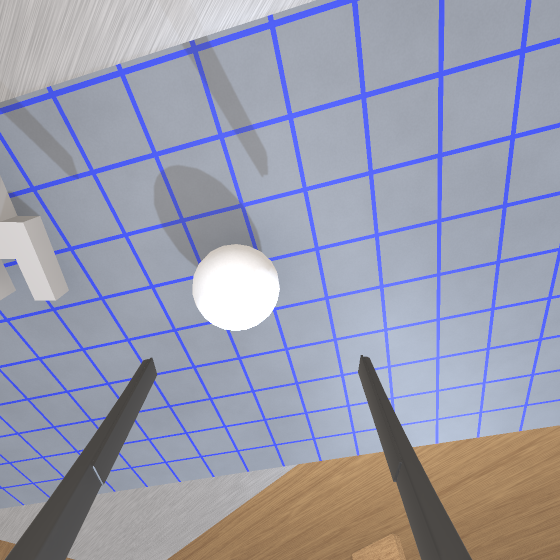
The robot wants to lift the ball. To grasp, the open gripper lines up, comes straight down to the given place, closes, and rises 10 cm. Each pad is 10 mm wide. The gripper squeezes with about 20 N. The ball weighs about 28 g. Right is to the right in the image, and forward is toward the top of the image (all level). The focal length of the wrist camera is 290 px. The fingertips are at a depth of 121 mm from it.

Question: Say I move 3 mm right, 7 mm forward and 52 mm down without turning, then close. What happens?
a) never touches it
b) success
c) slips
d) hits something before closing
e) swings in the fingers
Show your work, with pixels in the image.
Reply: Open fingertips: [192, 289] and [343, 287]
Their height above the table: 12 mm
Way in: clear.
The fingers overlap it by 32 mm from their tips.
Width at the pads: 43 mm
Once gripped, the pads press on it about 10° from head-on.
Weight: about 28 g
Center of mass: [236, 287], 6 mm horizontally from the middle of where it's gripped
The pads can hold that.
Answer: b

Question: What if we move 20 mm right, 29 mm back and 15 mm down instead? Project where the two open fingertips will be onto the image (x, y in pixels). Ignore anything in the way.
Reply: [216, 386] and [383, 384]

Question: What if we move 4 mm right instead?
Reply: [164, 366] and [368, 363]

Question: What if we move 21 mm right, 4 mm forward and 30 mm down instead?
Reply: [218, 316] and [387, 314]

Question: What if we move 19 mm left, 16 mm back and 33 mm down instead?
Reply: [149, 343] and [306, 341]
